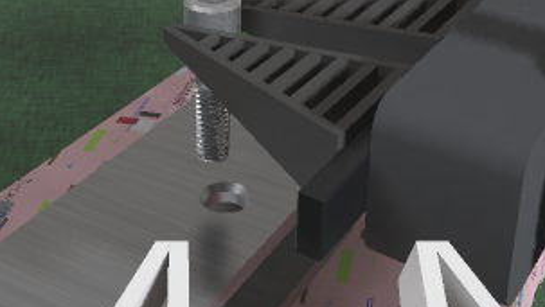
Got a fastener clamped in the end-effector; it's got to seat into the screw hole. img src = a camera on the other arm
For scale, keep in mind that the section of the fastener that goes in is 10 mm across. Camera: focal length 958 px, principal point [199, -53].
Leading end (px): [213, 154]
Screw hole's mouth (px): [225, 197]
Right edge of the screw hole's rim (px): [245, 197]
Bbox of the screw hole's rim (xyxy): [205, 185, 245, 208]
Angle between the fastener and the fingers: 92°
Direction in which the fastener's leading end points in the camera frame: [0.01, 0.94, 0.33]
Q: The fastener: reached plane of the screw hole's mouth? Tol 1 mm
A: No
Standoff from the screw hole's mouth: 13 mm
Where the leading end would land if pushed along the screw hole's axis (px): [213, 193]
